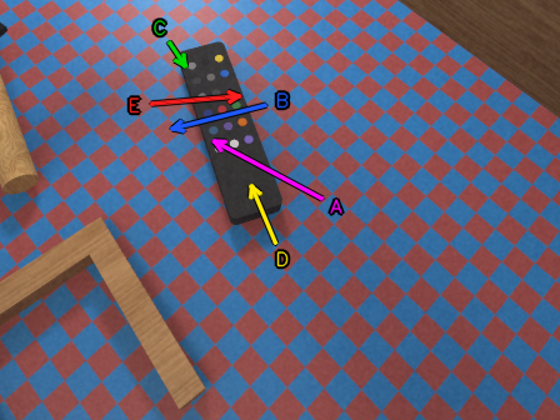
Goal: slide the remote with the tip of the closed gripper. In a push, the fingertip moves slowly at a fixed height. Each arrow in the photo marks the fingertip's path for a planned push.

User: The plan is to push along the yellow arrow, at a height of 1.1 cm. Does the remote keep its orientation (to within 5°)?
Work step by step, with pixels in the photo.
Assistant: The push goes from (275, 243) to (251, 186).
In the photo, it goes mostly up.
The center of mass is at (226, 126).
The push's line passes through the center of mass.
Pushing up, through the center of mass, slides it with almost no turn.
Answer: Yes
